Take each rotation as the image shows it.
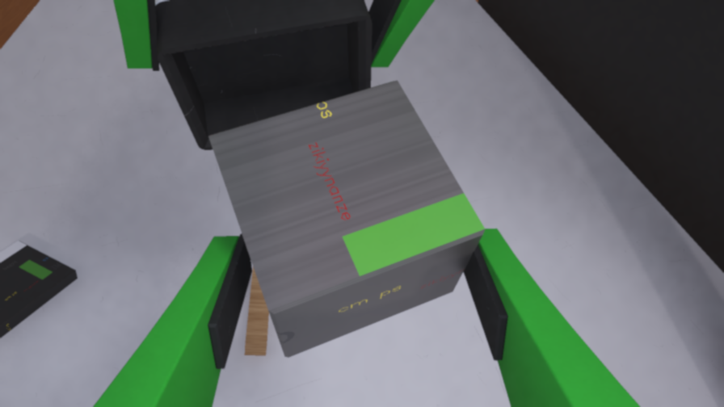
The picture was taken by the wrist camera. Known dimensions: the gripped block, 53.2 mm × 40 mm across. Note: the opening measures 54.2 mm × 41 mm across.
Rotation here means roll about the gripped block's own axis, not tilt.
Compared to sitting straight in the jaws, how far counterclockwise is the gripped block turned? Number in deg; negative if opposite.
-2
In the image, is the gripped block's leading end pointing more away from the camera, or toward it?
away
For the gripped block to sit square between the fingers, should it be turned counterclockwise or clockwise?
counterclockwise
